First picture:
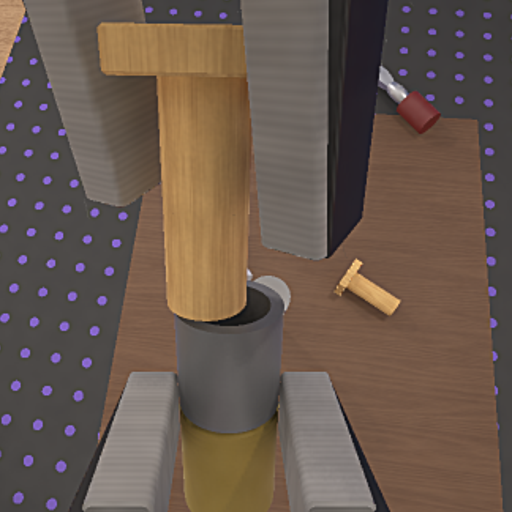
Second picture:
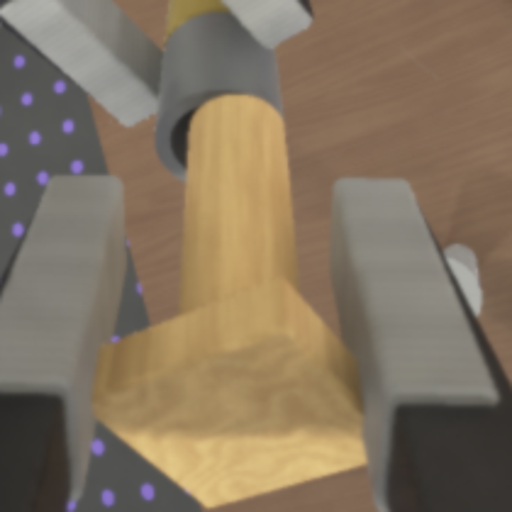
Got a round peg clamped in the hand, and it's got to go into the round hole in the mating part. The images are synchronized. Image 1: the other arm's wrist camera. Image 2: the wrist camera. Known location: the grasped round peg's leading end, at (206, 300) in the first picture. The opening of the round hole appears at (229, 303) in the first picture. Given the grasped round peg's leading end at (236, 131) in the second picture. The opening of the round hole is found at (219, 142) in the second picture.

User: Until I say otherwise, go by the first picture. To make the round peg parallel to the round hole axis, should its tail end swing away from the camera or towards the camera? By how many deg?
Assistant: 0 deg
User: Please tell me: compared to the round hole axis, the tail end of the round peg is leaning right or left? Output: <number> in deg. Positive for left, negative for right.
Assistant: -1
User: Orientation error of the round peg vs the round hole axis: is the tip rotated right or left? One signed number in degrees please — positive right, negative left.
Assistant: -1
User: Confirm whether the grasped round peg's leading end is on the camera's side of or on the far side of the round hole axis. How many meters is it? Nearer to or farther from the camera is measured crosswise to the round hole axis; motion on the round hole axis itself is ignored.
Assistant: Camera's side, 0.0012 m
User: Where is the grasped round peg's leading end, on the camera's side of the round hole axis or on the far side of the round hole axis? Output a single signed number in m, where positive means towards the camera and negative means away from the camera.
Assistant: 0.0012
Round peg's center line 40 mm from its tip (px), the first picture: (205, 55)
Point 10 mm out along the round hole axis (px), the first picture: (229, 253)
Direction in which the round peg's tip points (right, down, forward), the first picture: [-0.02, 0.90, 0.43]
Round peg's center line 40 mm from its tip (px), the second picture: (241, 394)
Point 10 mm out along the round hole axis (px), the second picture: (220, 190)
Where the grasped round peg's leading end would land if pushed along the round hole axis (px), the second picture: (236, 125)
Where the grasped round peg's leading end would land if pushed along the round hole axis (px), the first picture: (207, 307)
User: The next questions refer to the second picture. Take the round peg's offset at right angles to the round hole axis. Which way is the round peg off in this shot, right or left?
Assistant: It's off to the right.
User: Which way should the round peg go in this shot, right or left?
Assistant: It should go left.
